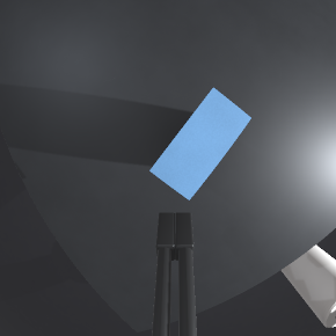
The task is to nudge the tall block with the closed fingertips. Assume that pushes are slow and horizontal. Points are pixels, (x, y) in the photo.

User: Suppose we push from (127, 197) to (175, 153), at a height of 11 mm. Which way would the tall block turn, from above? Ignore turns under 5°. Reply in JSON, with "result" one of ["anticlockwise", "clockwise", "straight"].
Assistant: {"result": "straight"}
